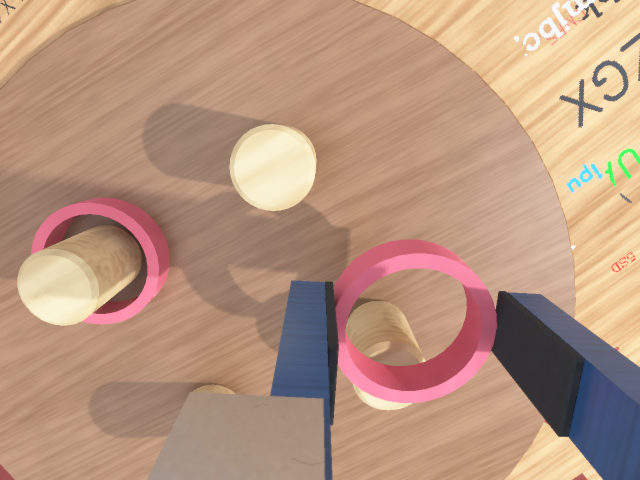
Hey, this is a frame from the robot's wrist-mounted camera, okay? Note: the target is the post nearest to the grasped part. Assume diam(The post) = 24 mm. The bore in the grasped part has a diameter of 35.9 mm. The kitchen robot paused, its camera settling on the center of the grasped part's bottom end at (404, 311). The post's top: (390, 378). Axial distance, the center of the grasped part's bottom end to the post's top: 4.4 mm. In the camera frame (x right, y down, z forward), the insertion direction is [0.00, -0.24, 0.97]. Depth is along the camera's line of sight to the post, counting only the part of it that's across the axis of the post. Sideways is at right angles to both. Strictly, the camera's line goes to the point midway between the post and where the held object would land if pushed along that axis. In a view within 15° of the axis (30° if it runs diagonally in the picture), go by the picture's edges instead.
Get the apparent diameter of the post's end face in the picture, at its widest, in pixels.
68 px
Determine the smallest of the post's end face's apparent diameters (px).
60 px
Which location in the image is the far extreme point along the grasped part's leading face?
(425, 373)
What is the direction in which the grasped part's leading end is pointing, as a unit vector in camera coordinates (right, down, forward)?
[-0.03, -0.30, 0.95]
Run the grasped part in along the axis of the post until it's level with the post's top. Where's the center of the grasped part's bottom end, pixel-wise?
(401, 305)
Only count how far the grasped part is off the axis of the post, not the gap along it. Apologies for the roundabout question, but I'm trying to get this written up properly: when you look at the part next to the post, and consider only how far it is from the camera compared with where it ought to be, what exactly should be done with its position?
Move it farther from the camera
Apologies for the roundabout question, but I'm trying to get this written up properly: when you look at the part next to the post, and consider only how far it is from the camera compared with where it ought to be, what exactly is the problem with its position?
It's too close to the camera
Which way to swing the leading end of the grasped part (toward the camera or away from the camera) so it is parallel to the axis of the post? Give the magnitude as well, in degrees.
Away, 4 degrees
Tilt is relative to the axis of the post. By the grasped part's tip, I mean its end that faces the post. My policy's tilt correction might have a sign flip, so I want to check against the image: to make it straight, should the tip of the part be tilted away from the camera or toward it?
The tip should be tilted away from the camera.
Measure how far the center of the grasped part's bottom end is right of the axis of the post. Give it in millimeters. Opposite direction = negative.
10.6
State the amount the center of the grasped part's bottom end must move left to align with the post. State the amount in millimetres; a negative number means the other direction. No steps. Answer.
10.6
